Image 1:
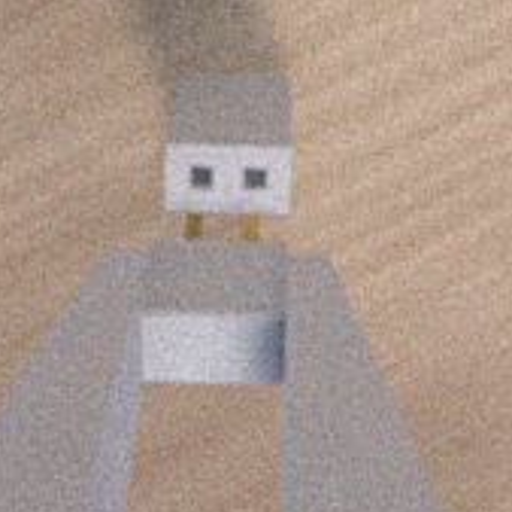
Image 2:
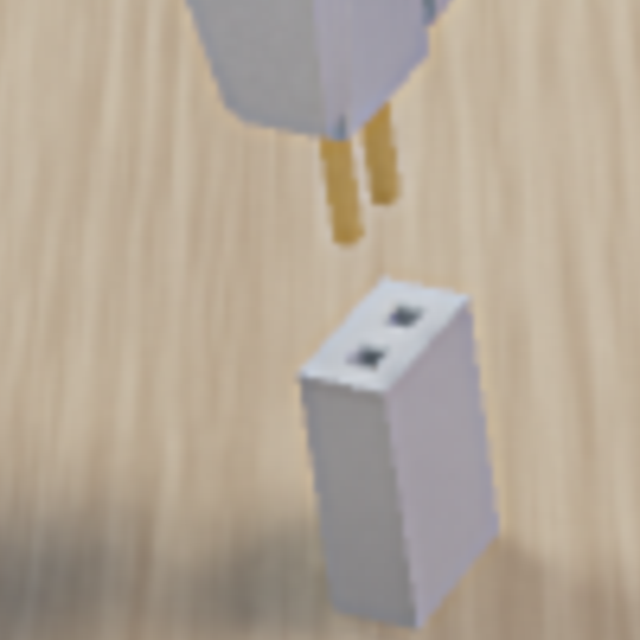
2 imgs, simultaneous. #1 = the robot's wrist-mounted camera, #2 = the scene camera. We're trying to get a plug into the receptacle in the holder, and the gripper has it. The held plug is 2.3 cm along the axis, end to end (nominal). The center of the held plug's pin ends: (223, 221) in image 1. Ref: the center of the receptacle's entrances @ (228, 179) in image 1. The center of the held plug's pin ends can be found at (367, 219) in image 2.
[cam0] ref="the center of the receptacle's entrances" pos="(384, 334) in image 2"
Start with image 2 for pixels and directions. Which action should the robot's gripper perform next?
It's lined up and straight, so push it straight in.
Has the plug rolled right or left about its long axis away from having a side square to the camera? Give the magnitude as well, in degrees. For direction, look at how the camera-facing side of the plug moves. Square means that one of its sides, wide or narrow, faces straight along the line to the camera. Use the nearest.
Hard to tell from this view: somewhere between 53.0° left and 26.0° left. A closer look or another angle would help.
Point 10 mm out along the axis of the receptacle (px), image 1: (224, 224)
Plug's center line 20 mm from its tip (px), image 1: (213, 330)
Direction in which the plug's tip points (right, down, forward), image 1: [-0.03, -0.38, 0.92]
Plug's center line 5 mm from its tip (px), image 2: (358, 156)
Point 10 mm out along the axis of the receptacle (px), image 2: (367, 210)
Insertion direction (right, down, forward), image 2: [0.08, 0.90, 0.44]
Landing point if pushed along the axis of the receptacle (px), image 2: (383, 334)
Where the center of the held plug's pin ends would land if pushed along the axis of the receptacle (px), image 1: (227, 179)
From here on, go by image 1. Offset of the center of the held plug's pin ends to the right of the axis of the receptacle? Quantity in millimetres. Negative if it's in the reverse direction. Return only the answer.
-0.1
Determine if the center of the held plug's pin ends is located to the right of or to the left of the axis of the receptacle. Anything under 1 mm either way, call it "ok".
ok
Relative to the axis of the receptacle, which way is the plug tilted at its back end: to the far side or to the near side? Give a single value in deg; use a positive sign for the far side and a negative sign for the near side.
-0.1
